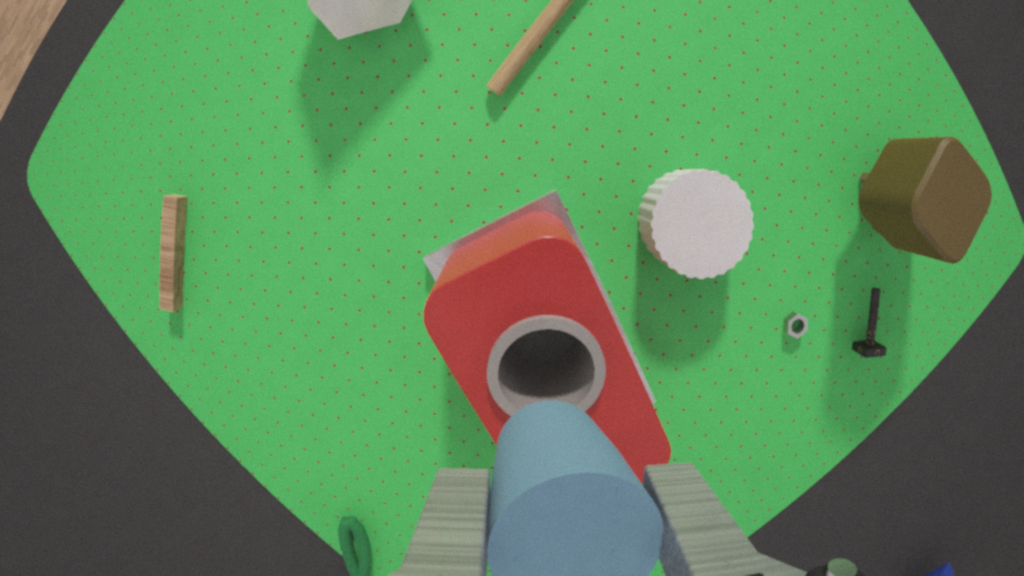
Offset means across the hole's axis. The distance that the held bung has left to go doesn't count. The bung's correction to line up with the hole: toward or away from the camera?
Toward

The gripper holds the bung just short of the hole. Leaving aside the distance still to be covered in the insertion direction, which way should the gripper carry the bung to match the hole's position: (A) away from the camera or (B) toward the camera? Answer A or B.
B

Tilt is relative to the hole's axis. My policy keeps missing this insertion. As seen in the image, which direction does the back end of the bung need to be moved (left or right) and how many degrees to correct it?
Left, 4 degrees

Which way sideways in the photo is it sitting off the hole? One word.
left

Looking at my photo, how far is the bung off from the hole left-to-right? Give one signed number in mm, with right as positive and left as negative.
-1.9 mm

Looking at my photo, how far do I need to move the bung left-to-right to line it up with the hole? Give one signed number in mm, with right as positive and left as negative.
+1.9 mm

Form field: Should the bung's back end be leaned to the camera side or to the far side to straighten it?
The back end should be leaned 8° to the far side.
